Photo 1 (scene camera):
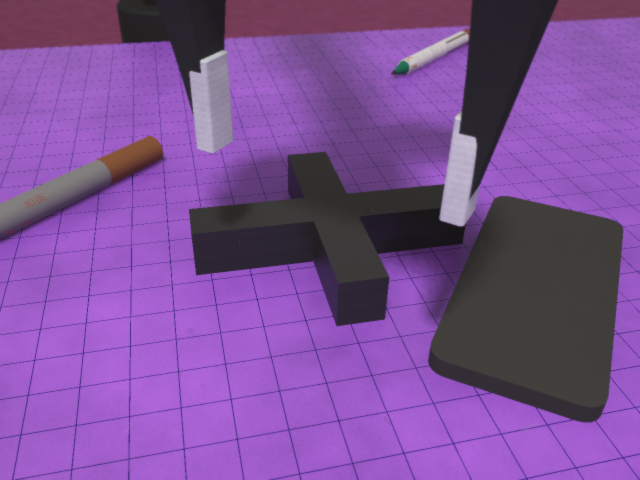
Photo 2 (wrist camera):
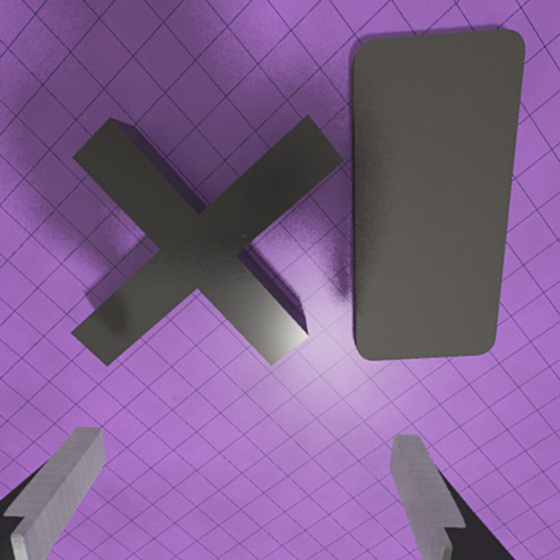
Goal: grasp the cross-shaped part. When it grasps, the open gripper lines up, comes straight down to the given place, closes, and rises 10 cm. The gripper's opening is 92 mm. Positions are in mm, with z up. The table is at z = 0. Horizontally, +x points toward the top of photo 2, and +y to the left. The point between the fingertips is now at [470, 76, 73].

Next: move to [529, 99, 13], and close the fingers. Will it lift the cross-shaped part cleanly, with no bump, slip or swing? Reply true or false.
true
